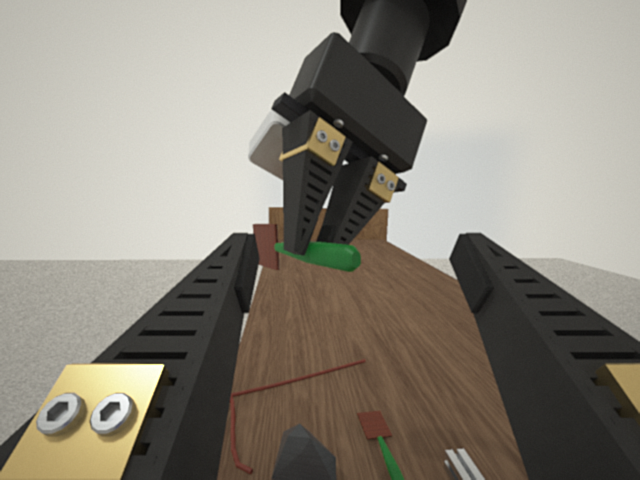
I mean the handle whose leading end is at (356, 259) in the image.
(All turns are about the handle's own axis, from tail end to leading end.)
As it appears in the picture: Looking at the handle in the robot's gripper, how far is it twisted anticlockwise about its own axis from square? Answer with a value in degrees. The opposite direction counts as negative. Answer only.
+27
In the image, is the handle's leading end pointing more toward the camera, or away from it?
Toward
